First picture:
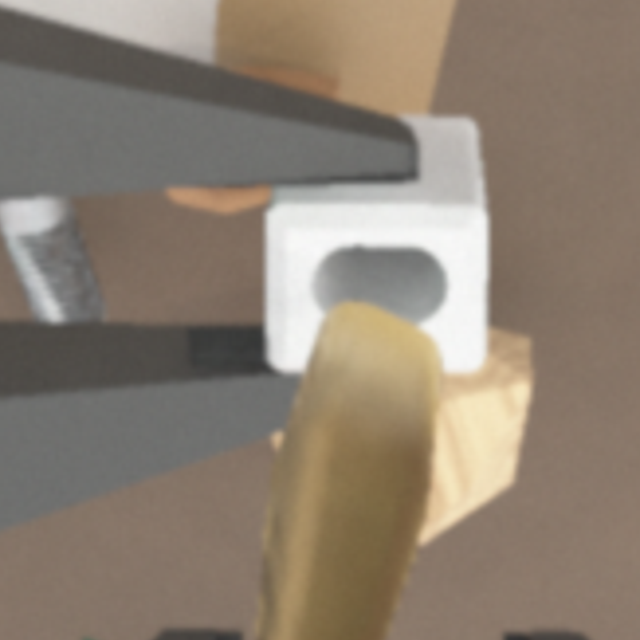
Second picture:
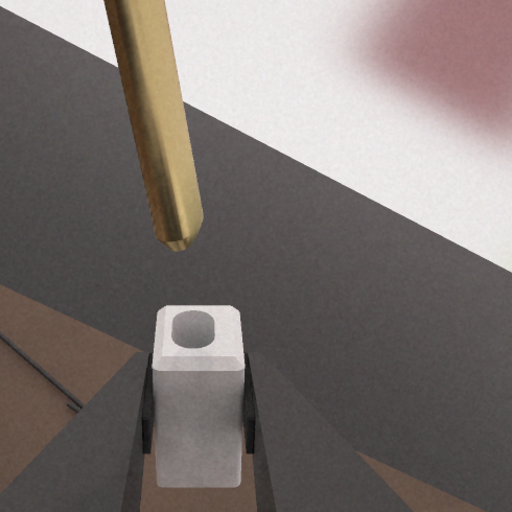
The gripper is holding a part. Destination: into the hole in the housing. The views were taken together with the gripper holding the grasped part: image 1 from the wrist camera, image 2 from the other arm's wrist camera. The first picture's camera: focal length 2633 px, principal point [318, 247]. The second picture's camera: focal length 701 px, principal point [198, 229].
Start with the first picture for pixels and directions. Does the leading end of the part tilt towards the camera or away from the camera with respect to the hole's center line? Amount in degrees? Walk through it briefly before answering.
Leading end at [381, 342]
50 mm back along its center line: [355, 465]
If it were straight, that would be at [381, 551]
The difference has a component of 82.6 px towards the camera
At about 10.26 px/mm, that's 82.6 / 10.26 = 8.1 mm
Its rear end leans asin(8.1 / 50) = 9° that way, so its leading end points away from the camera
So: away, 9°
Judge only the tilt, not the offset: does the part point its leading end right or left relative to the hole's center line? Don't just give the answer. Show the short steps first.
Leading end at [381, 342]
50 mm back along its center line: [355, 465]
If it were straight, that would be at [381, 551]
The difference has a component of 26.1 px left
At about 11.31 px/mm, that's 26.1 / 11.31 = 2.3 mm
Its rear end leans asin(2.3 / 50) = 3° that way, so its leading end points right
So: right
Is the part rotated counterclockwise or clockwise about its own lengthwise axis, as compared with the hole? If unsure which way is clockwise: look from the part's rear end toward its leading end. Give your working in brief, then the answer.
Across its leading end, its midline runs from [346, 326] to [416, 358]
Matched to the hole, that would run from [342, 341] to [420, 343]
So it's rolled about 24° clockwise
So: clockwise
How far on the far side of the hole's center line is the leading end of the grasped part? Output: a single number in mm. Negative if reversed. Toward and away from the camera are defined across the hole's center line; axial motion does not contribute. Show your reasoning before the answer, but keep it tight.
The first picture: leading end at [381, 342], hole at [380, 285]
The second picture: leading end at [183, 241], hole at [193, 328]
Let g be the gap along the axis, d the offset away from the first picture's camera, and s the offset to the right in the first picture
s ≈ 0.1 mm
In the first picture it looks 6.0 mm out along the axis: 0.35 g + 0.94 d = 6.0
In the second picture it looks 19.1 mm out along the axis: 0.83 g + 0.56 s = 19.1
Solving: g = 22.9 mm, d = -2.2 mm
So: -2.2
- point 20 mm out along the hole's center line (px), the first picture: [380, 350]
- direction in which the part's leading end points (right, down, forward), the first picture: [0.07, -0.18, 0.98]
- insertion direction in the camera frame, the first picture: [0.02, -0.34, 0.94]
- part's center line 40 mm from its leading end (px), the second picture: [147, 64]
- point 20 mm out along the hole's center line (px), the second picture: [193, 253]
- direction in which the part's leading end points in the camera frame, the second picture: [0.16, 0.87, 0.47]
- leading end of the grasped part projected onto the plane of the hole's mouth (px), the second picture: [184, 328]
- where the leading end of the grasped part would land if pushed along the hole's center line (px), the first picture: [381, 268]
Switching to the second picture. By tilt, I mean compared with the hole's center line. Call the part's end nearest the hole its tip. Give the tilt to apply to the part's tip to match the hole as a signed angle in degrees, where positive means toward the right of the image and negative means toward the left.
-9°
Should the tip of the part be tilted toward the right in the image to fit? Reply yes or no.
no
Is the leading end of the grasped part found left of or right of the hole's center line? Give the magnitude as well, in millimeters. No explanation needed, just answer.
left, 2.2 mm
